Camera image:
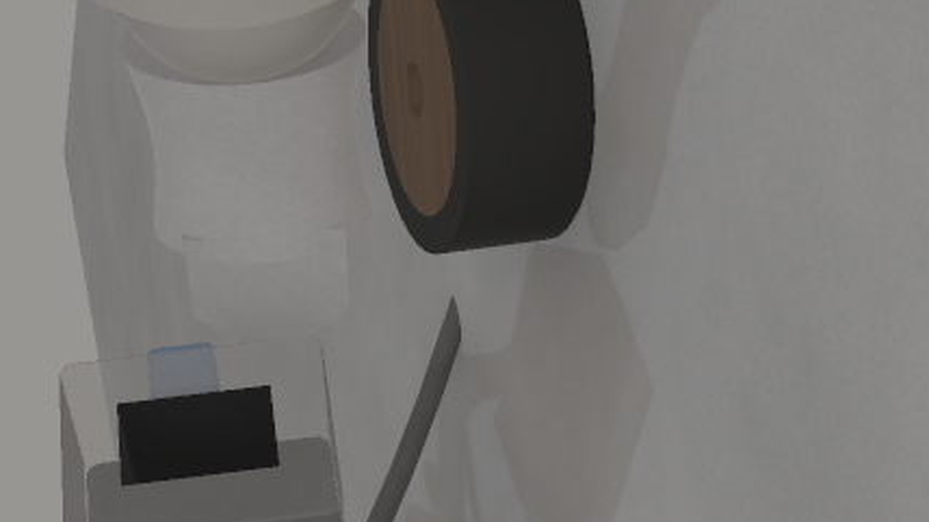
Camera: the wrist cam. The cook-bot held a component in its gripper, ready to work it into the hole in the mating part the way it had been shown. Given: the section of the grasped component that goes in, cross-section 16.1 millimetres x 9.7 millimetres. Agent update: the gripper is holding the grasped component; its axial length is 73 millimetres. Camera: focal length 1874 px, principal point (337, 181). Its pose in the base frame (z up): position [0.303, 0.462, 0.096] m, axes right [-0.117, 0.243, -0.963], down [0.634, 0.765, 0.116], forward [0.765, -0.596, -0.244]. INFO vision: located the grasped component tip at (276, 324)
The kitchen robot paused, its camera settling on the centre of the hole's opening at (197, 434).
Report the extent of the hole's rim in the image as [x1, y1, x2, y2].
[116, 384, 279, 486]
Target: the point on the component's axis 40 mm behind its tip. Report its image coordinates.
(247, 73)
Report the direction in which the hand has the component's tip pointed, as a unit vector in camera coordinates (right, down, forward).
[0.04, 0.64, 0.77]
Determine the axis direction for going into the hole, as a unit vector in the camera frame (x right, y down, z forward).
[0.04, 0.64, 0.77]
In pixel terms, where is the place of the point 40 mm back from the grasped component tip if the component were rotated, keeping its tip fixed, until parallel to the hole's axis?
(247, 73)
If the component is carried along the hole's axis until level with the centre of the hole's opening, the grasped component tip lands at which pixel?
(279, 352)
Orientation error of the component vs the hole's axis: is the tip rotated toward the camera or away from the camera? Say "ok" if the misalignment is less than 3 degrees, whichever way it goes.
ok
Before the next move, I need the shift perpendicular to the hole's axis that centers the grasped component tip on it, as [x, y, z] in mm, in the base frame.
[1.3, 8.1, 10.9]
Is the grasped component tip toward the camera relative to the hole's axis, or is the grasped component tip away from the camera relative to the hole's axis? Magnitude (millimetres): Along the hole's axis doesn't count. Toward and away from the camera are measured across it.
Away, 9.0 mm
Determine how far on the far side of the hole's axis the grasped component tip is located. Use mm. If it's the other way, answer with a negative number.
9.0
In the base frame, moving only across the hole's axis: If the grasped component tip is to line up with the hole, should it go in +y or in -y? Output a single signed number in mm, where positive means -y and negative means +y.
-8.1
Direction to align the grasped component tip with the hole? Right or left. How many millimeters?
Left, 10.2 mm
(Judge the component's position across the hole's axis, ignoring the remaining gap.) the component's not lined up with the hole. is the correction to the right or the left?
to the left
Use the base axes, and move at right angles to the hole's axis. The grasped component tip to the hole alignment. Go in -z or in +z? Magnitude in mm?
+z, 10.9 mm
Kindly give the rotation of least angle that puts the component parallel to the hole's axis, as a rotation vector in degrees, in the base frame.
[0, 0, 0]
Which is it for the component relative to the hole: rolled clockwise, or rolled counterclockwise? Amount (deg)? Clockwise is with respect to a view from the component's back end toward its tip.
Clockwise, 3 degrees
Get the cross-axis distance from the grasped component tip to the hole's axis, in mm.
13.6 mm
